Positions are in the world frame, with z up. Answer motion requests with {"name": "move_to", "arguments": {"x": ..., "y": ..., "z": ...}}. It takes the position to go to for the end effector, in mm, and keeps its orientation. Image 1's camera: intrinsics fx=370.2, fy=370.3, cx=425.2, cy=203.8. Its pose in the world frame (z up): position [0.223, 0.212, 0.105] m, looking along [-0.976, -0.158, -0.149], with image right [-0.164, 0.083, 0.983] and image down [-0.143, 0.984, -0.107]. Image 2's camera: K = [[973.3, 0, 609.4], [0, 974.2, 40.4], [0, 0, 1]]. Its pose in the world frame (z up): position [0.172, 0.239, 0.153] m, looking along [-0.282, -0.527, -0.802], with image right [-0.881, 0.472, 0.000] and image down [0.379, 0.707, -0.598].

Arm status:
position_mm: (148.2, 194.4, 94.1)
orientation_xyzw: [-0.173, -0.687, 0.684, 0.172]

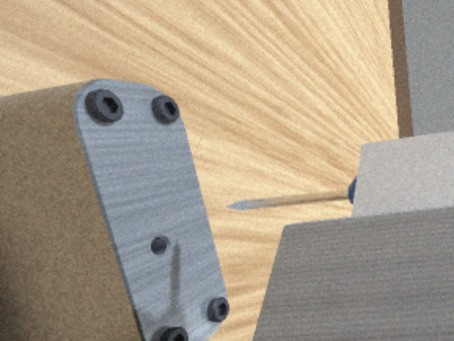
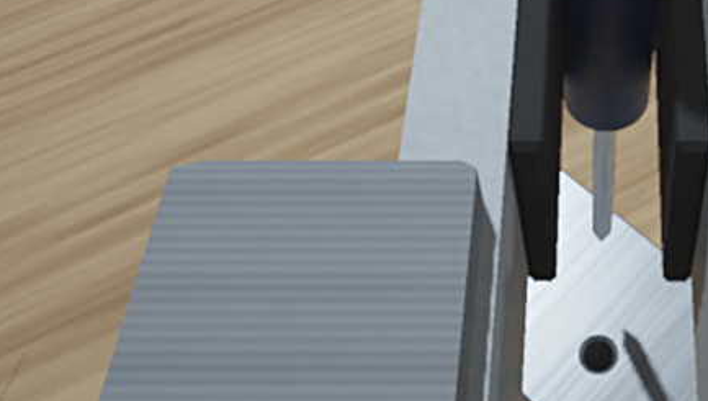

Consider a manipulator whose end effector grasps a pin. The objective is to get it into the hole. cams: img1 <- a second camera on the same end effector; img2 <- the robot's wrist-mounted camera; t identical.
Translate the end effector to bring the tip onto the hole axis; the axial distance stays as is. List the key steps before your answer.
Now at (148.2, 194.4, 94.1)
Move by (4.6, 7.7, 0.0)
x: 148.2 + 4.6 = 152.8
y: 194.4 + 7.7 = 202.1
z: 94.1 + 0.0 = 94.1
Final answer: {"name": "move_to", "arguments": {"x": 152.8, "y": 202.1, "z": 94.1}}
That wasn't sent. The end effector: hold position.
{"name": "move_to", "arguments": {"x": 148.2, "y": 194.4, "z": 94.1}}
